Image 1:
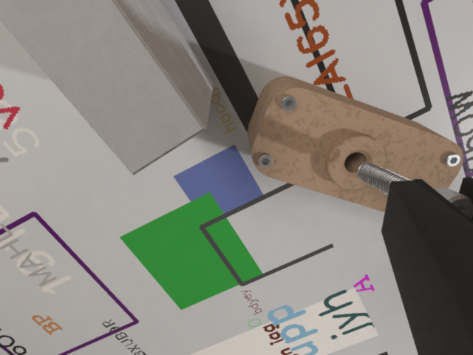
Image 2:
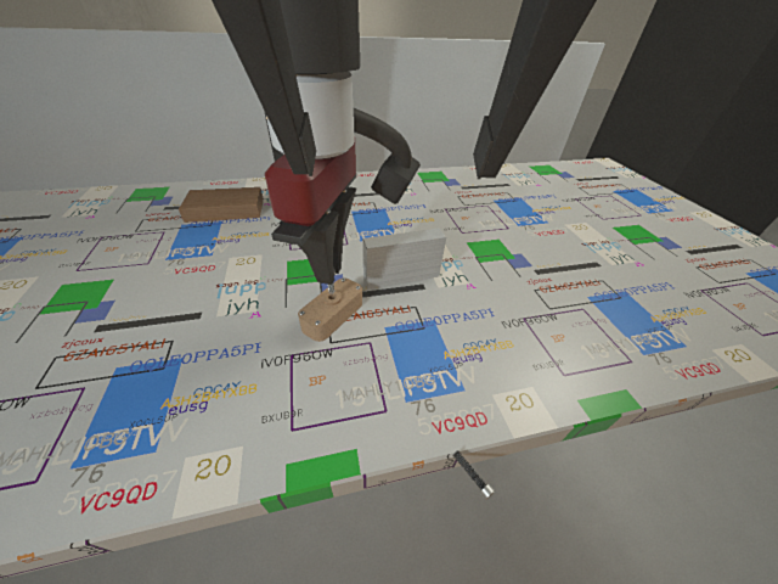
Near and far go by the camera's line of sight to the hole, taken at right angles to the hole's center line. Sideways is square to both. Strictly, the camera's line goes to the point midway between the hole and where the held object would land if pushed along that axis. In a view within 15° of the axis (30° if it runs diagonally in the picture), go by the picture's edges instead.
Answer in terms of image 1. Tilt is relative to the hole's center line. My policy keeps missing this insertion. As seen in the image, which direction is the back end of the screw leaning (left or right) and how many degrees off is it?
Right, 13 degrees
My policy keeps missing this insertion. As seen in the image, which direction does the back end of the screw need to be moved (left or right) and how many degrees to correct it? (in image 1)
Left, 13 degrees
